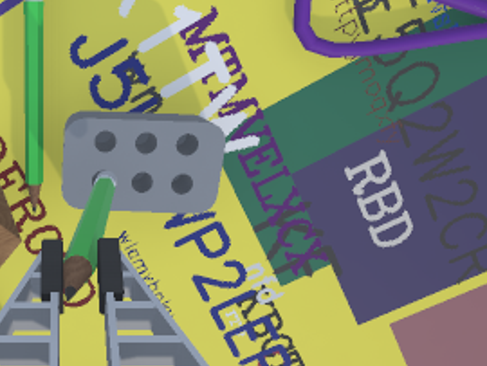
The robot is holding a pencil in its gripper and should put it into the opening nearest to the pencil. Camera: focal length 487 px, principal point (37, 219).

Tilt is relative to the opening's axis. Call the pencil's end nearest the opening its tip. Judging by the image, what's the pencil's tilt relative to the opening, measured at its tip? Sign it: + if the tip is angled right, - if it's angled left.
8°
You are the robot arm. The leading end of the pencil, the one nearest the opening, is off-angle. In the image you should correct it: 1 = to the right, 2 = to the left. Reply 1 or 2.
2
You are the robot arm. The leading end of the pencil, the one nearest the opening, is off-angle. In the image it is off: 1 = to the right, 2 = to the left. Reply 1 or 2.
1
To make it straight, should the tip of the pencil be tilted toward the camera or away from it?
The tip should be tilted 4° toward the camera.
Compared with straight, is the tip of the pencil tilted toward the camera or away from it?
The tip is tilted 4° away from the camera.
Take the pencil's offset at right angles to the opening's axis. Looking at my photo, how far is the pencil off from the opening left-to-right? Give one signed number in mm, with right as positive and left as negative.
+1.8 mm
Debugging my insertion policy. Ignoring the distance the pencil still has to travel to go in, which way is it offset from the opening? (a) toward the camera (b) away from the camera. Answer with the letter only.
a
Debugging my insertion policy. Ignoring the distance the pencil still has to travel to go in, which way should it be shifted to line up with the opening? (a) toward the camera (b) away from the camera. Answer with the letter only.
b
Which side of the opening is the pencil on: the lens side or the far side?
the lens side
